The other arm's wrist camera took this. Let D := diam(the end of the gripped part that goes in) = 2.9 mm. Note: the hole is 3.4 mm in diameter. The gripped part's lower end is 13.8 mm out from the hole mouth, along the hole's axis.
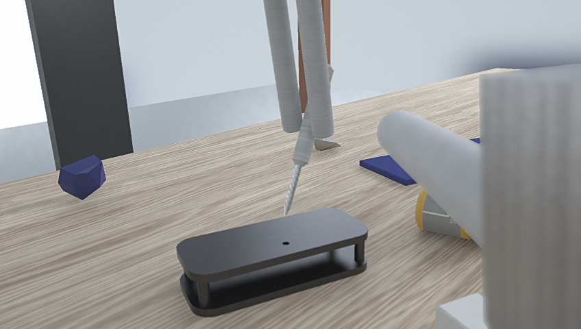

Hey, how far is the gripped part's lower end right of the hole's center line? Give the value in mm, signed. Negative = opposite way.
0.0

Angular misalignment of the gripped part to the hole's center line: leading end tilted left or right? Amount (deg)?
17° left

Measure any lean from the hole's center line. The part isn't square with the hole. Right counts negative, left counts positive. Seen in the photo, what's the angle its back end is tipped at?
-17°

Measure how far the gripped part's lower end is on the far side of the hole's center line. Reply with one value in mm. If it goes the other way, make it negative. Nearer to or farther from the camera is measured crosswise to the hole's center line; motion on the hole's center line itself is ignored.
-0.5

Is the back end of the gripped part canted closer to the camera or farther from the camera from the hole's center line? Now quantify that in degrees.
24° farther

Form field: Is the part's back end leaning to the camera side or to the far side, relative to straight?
The back end leans 24° to the far side.
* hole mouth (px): (285, 243)
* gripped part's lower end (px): (284, 216)
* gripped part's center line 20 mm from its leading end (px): (296, 173)
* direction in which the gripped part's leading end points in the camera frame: [-0.27, 0.96, -0.10]
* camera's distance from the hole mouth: 21.7 cm
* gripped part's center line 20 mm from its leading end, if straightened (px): (283, 174)
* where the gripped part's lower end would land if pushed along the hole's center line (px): (285, 243)
